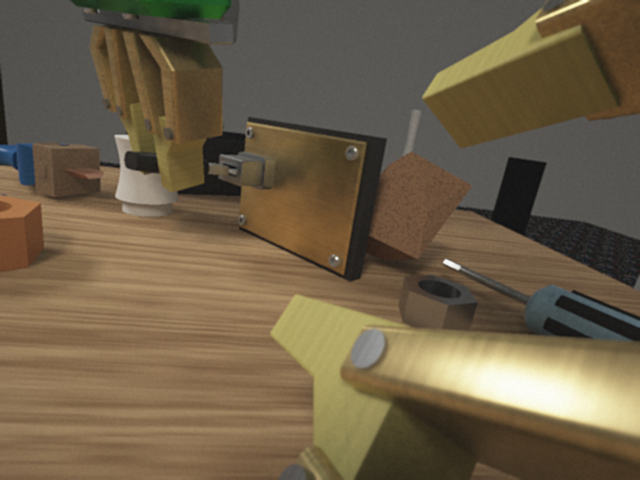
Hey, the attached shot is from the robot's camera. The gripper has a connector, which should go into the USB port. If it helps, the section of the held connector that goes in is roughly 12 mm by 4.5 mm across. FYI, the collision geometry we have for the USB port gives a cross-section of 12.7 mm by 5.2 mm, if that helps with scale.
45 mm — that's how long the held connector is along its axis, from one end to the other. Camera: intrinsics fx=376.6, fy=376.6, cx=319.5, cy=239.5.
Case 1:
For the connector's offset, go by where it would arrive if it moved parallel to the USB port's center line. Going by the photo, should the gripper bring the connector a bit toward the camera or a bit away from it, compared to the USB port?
A bit toward the camera, 3 mm.
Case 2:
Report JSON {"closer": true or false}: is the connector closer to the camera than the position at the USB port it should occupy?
{"closer": false}
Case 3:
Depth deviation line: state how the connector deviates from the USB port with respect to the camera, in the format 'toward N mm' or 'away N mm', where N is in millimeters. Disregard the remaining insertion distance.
away 3 mm
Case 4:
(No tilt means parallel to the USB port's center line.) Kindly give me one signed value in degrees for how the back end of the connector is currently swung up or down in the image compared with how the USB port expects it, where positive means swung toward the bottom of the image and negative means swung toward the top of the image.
-4°
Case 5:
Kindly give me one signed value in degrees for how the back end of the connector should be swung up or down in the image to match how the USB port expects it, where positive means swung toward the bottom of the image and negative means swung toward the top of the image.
+4°
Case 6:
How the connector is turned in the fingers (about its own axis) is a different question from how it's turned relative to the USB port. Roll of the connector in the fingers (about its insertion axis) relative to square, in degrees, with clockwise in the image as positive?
-9°
